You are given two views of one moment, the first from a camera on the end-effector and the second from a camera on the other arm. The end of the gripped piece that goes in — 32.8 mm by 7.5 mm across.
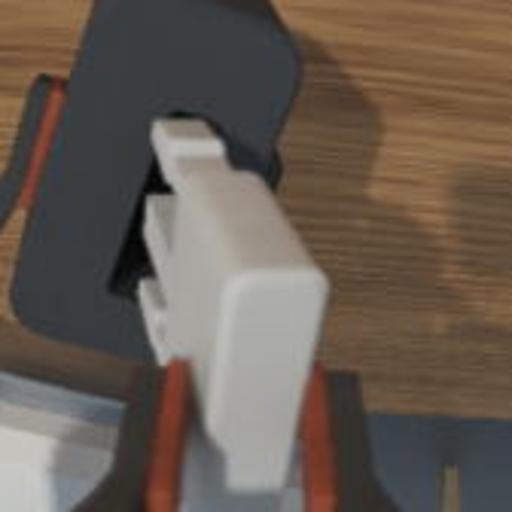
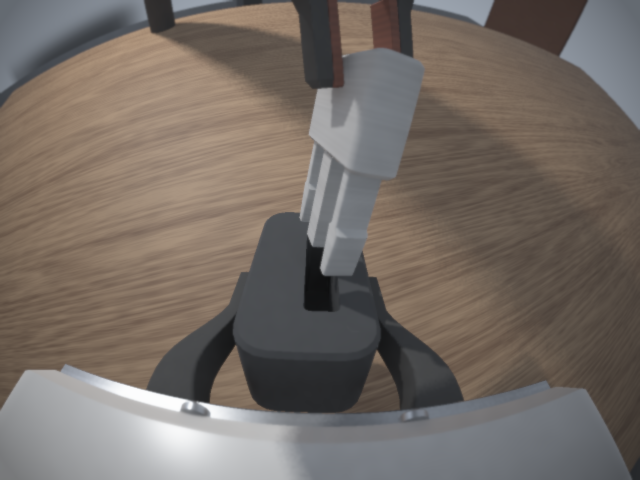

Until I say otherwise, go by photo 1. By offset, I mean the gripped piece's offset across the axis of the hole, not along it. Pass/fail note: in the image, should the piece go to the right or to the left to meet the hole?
To the left
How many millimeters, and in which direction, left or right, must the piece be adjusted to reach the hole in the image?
1 mm, left
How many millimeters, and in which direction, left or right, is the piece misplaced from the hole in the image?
1 mm, right
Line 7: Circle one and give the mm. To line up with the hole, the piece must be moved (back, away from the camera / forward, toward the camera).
Back, away from the camera, 3 mm
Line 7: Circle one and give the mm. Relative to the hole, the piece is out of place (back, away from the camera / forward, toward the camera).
Forward, toward the camera, 3 mm
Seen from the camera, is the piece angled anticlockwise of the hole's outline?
Yes
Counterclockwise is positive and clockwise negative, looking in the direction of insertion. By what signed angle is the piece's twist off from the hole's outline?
+14°
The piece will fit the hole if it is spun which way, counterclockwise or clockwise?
clockwise
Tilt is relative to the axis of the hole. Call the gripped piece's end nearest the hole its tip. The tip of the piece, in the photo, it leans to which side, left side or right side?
left
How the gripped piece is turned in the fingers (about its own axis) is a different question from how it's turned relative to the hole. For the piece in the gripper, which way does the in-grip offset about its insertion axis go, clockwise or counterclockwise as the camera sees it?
clockwise
